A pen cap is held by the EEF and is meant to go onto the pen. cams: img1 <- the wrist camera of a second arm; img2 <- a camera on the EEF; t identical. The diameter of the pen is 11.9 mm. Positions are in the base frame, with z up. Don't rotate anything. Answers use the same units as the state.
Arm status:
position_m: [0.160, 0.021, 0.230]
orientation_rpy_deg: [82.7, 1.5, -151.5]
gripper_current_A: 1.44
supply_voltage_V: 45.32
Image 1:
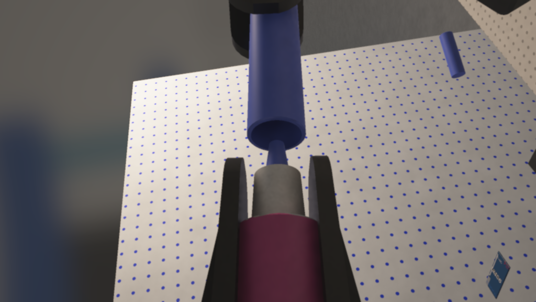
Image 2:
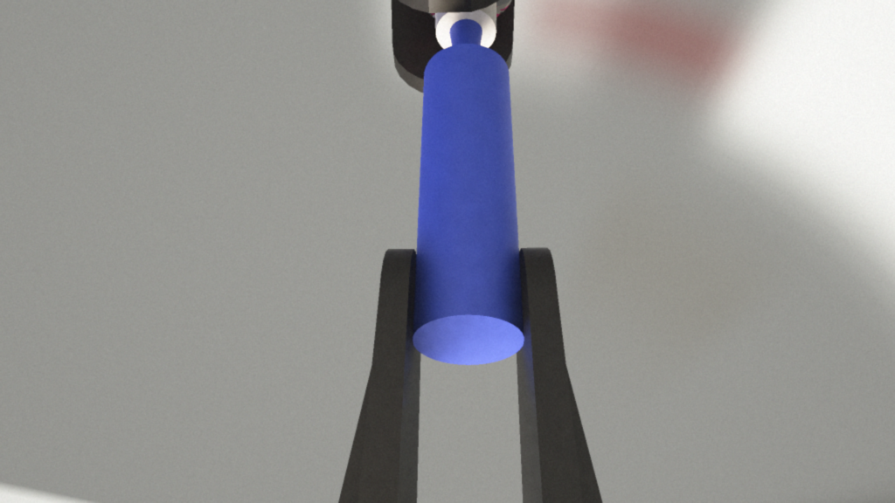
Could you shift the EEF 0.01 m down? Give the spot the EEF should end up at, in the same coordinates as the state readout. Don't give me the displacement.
[0.160, 0.021, 0.220]
